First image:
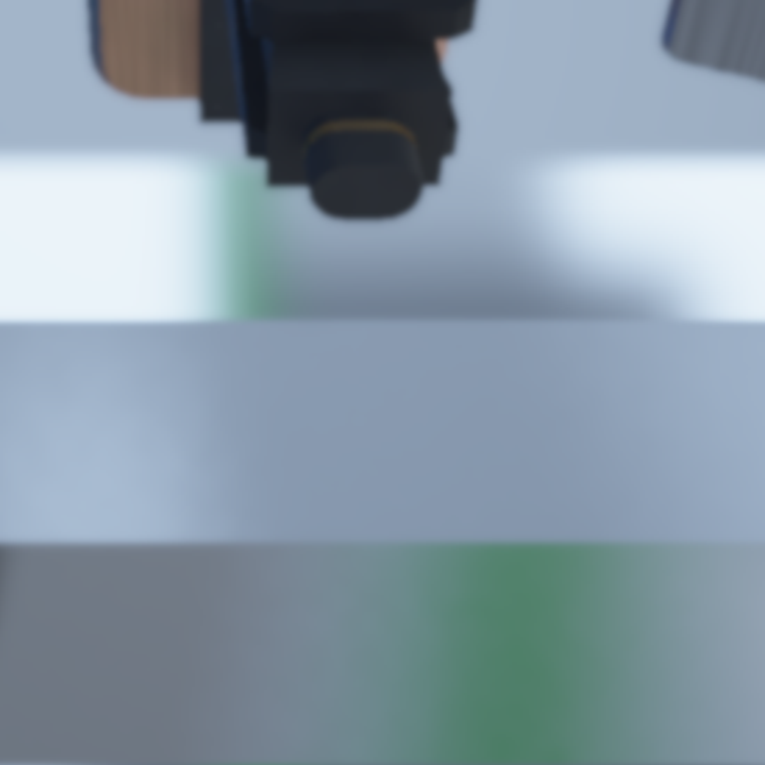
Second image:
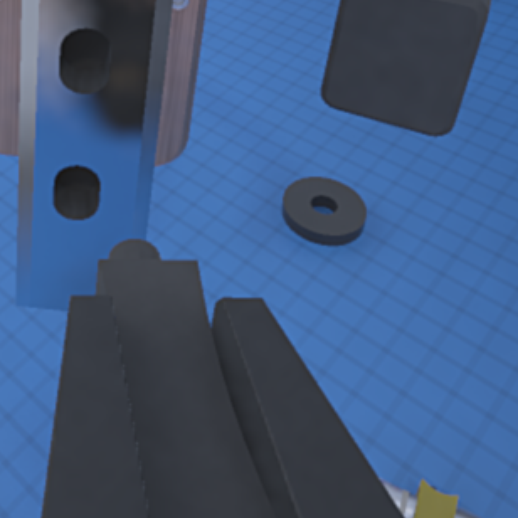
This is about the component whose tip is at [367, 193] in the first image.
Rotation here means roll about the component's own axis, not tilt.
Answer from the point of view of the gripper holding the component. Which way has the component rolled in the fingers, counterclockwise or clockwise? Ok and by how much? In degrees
0.0 degrees
